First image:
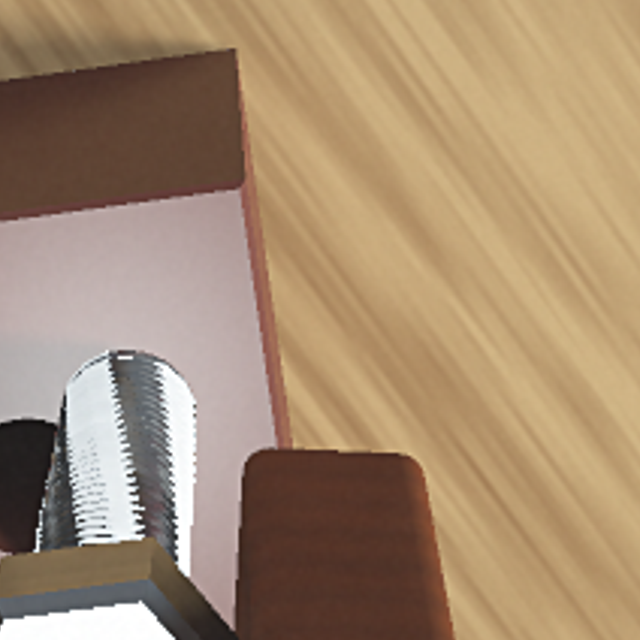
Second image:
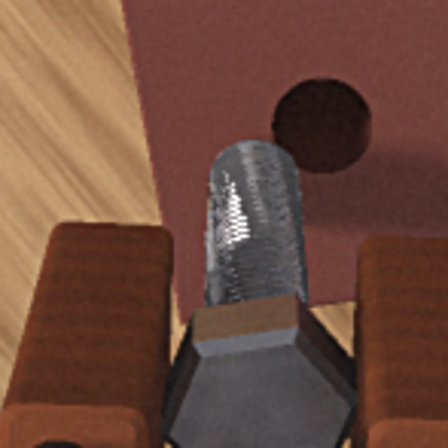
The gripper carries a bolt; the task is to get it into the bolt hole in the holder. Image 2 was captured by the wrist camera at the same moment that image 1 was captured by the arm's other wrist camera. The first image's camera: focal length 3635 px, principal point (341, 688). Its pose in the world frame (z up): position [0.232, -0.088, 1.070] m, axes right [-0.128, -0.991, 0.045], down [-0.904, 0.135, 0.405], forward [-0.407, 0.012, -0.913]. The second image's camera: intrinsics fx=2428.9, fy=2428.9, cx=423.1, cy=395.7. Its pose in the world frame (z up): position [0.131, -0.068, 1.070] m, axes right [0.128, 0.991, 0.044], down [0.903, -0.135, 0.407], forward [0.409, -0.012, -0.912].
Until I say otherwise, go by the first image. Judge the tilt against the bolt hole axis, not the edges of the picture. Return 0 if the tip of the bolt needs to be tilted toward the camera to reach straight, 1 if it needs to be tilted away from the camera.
0
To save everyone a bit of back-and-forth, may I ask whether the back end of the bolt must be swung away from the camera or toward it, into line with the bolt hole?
Away
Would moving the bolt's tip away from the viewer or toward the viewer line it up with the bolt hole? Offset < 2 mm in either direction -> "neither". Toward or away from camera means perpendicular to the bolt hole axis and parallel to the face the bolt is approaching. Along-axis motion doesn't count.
Away
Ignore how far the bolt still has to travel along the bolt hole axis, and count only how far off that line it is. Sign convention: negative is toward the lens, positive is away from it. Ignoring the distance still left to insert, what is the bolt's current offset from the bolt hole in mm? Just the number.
-3.8
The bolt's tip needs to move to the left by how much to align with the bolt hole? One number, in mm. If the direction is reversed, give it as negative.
4.1
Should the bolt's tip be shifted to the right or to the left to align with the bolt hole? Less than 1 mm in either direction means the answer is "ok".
Left
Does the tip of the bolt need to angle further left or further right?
Further left
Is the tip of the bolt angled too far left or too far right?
Too far right
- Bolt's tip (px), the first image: (129, 413)
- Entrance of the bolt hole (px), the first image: (29, 488)
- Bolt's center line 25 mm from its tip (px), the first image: (104, 621)
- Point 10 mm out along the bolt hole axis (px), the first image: (20, 574)
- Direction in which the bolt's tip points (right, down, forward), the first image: [-0.02, -0.37, 0.93]
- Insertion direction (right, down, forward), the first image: [-0.04, -0.40, 0.91]
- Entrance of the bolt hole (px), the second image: (322, 126)
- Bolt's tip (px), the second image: (254, 180)
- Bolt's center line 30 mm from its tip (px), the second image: (259, 382)
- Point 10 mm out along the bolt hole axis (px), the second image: (323, 177)
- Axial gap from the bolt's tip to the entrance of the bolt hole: 0.3 mm
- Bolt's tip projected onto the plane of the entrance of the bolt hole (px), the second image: (254, 179)
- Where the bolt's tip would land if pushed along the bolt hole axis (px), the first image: (129, 411)
